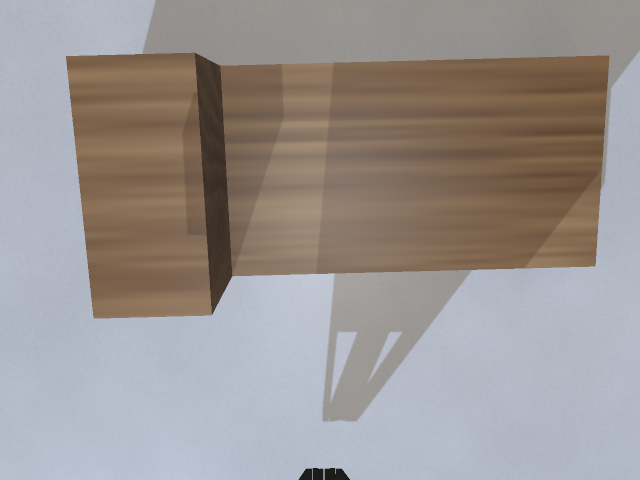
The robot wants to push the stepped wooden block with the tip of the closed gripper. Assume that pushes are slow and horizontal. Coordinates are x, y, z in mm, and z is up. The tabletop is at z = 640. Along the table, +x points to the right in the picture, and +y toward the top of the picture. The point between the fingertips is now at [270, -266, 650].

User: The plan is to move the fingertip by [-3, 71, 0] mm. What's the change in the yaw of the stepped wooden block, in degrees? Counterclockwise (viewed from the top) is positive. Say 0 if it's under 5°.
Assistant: 0
